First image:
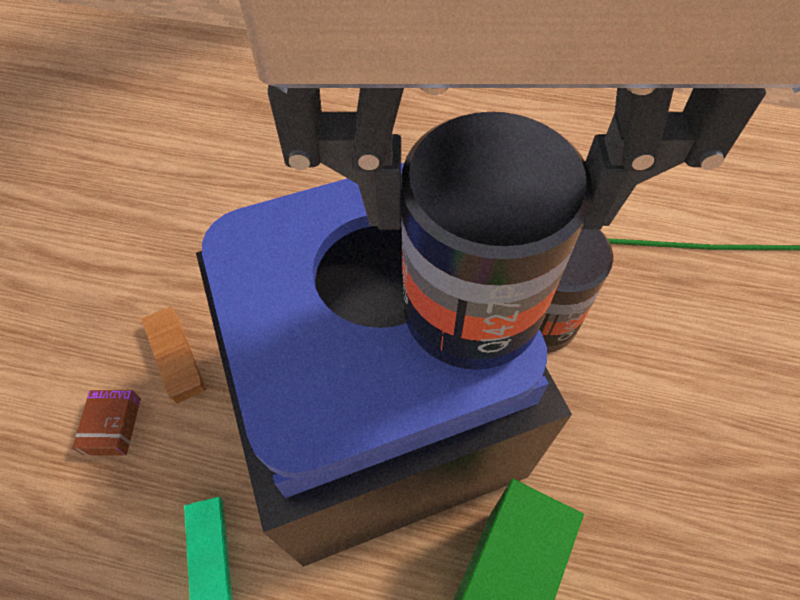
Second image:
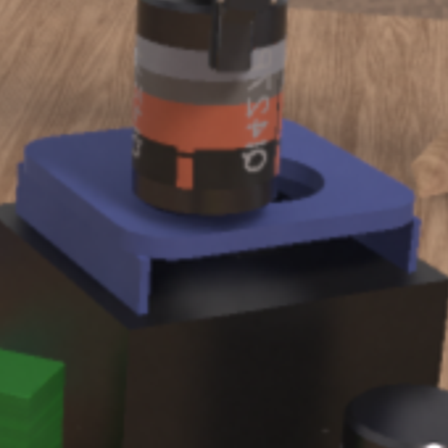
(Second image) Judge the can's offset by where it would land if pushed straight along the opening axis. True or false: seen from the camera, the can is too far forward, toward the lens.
True
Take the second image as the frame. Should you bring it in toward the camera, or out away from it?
Out away from it
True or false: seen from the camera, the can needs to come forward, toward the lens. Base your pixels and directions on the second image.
False
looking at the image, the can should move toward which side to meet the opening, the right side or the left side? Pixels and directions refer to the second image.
the right side
